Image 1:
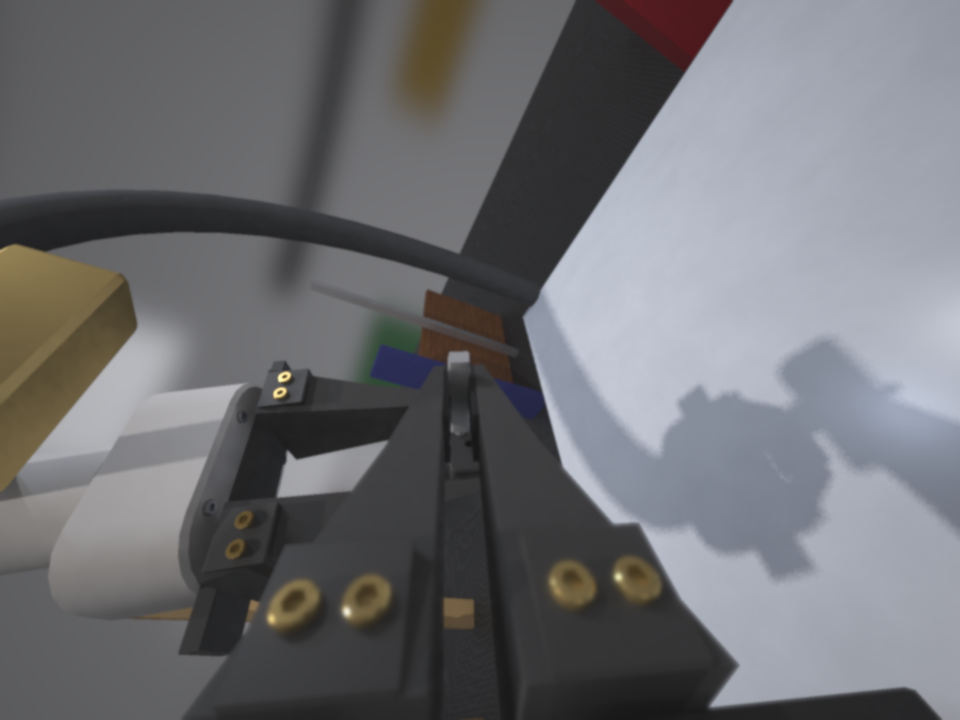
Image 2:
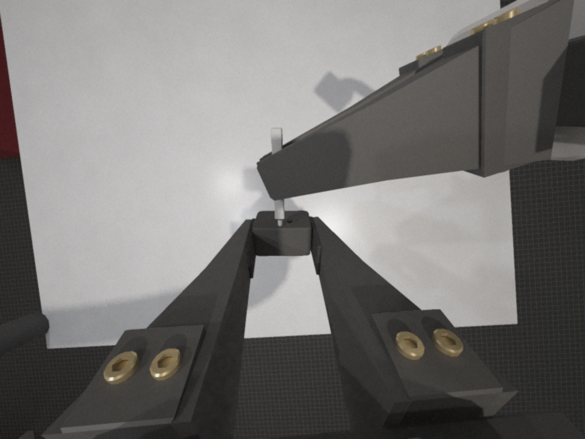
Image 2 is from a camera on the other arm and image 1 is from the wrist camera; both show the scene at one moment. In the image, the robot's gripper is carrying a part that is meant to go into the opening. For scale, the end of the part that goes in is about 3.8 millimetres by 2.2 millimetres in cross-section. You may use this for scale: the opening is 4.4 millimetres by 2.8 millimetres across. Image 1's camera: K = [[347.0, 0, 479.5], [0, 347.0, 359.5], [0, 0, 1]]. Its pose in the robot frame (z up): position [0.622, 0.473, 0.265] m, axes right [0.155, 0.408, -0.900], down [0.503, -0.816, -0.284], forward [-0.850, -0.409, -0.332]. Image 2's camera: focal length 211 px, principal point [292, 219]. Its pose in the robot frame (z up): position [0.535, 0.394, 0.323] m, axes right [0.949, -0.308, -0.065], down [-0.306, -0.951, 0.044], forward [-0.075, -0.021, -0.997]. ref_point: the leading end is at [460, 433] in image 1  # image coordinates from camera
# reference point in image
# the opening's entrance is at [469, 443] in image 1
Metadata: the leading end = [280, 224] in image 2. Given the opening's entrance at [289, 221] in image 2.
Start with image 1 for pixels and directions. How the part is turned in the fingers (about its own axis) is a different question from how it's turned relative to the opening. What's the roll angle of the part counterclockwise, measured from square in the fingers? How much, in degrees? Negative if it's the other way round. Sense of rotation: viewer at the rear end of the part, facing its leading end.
0
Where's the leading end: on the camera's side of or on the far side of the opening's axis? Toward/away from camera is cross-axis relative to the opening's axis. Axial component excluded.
far side
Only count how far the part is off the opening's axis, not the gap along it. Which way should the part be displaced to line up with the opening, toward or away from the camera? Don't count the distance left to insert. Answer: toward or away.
toward
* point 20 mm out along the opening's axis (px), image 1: [470, 414]
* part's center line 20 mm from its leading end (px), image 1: [459, 403]
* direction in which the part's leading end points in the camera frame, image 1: [-0.04, 0.67, 0.74]
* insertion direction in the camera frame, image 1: [-0.04, 0.67, 0.74]
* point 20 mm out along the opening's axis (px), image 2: [289, 183]
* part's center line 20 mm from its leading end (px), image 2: [278, 185]
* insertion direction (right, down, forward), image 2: [0.01, 0.90, 0.44]
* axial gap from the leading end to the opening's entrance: 0 mm
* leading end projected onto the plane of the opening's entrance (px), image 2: [280, 224]
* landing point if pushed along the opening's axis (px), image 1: [460, 433]
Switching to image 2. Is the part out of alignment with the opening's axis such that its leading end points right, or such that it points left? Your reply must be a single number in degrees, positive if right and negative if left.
0
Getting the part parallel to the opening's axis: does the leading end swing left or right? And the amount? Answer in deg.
0°
